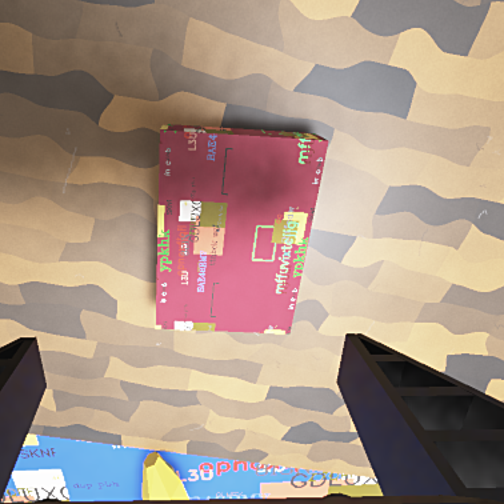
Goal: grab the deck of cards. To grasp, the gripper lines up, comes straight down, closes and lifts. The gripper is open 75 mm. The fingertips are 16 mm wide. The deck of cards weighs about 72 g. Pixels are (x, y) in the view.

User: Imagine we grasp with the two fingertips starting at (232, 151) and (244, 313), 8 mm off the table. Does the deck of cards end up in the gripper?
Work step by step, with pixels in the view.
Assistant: Way in: a finger hits the deck of cards at (255, 153).
Answer: No
